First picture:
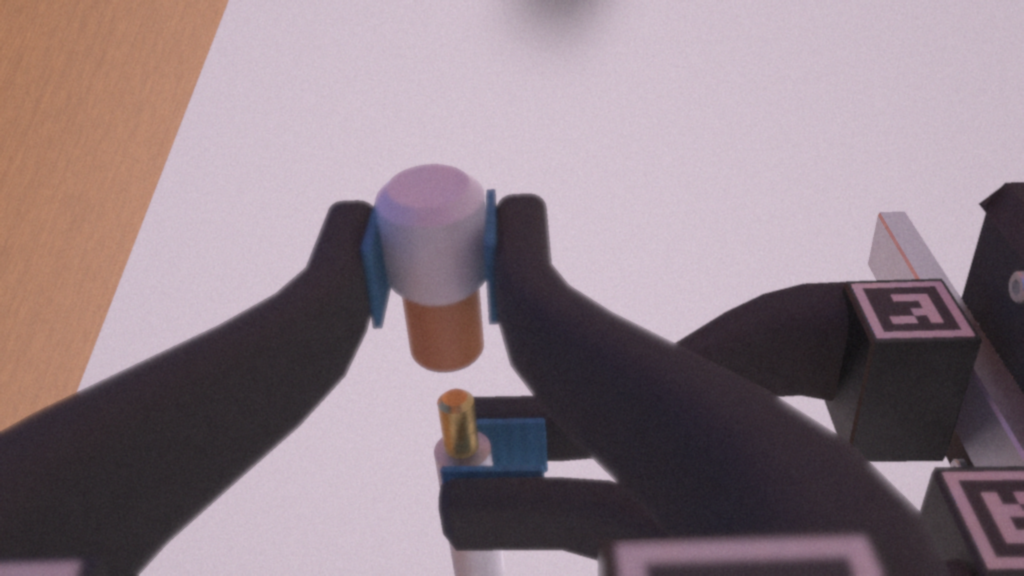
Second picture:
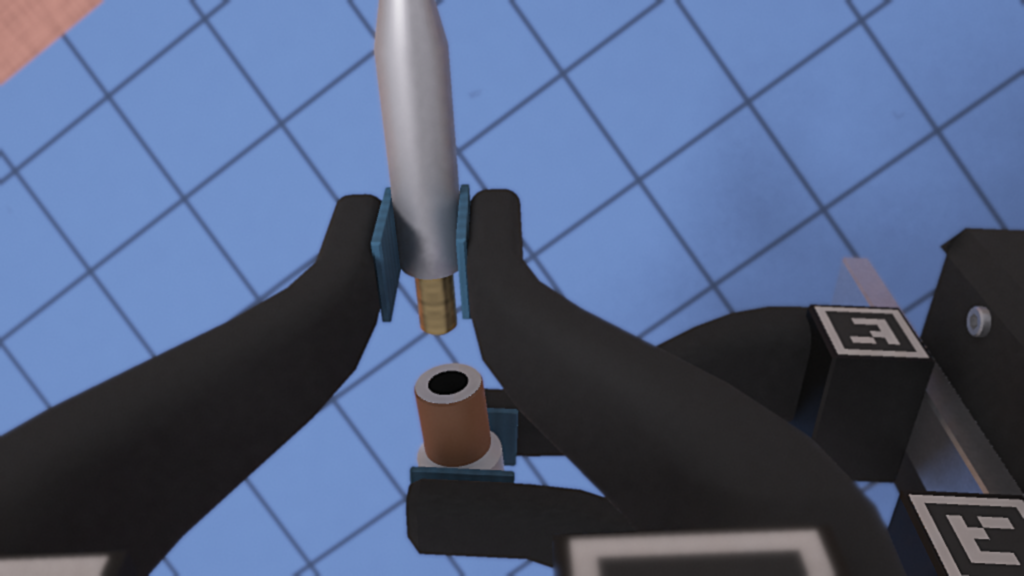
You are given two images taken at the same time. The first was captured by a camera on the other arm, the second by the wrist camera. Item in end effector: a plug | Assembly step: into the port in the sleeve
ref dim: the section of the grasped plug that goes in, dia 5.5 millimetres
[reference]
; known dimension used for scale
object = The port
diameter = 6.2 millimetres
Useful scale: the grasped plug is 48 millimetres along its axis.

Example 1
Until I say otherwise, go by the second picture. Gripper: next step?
Tilt the plug's rear end 2.8° left and 2.1° away from the camera, pivoting on its tip. Then guide it straight in.
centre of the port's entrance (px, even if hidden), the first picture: (447, 347)
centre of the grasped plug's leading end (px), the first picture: (454, 397)
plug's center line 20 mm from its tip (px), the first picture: (467, 488)
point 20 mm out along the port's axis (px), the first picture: (458, 442)
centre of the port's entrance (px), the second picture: (448, 382)
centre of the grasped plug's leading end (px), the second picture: (439, 328)
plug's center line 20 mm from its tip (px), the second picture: (426, 203)
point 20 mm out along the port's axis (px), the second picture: (429, 266)
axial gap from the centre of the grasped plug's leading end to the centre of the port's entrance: 10.0 mm
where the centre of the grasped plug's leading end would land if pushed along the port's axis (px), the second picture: (447, 383)
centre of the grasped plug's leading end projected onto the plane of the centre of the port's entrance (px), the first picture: (449, 347)
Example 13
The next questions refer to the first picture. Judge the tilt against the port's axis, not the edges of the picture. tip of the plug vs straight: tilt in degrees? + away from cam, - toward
+3.3°
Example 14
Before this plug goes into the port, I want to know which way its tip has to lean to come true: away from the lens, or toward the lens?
Toward the lens
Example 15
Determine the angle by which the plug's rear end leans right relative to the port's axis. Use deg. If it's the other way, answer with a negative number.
1.1
